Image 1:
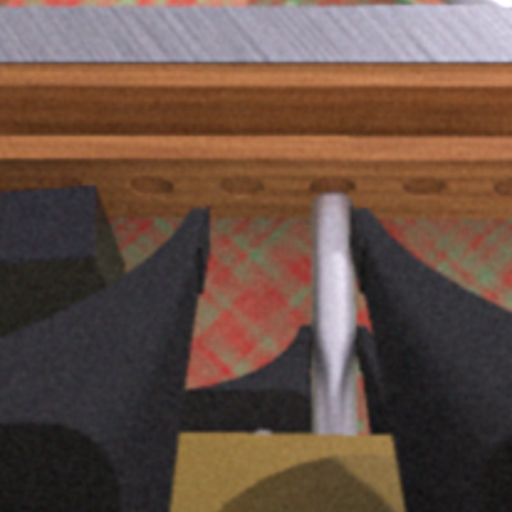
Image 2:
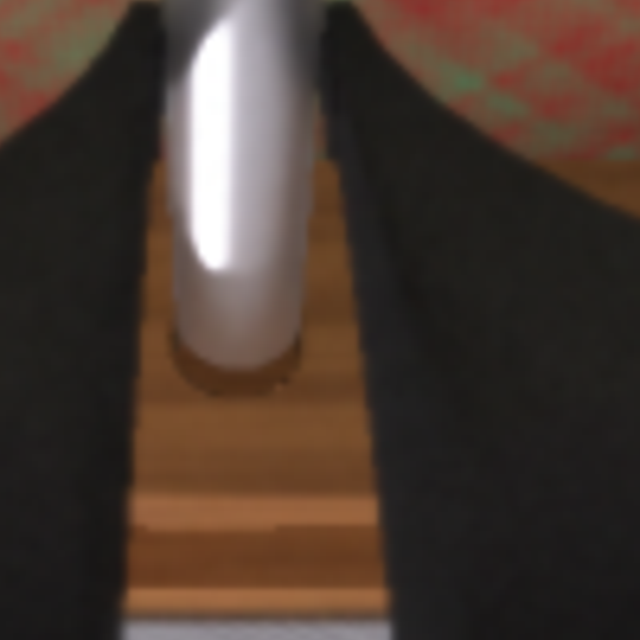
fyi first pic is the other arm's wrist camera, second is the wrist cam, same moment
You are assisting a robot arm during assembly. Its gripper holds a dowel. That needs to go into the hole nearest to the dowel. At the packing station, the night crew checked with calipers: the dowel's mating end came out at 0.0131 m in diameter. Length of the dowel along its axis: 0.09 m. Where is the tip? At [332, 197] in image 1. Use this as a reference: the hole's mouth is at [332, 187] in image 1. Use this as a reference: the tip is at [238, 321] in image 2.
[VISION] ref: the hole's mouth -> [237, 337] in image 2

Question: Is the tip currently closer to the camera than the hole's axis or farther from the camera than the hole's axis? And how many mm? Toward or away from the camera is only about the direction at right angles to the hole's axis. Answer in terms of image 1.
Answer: 0.1 mm closer
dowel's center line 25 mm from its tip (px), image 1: [333, 272]
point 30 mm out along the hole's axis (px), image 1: [333, 276]
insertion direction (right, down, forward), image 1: [0.02, -0.90, 0.44]
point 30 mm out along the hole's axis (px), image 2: [239, 183]
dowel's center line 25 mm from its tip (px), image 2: [240, 193]
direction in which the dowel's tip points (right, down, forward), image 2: [0.00, 0.61, 0.79]
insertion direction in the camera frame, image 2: [0.00, 0.61, 0.79]
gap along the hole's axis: 3.5 mm
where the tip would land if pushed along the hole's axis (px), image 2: [237, 338]
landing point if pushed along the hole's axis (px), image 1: [332, 187]
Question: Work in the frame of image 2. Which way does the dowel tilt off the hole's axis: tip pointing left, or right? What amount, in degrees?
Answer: 0 degrees
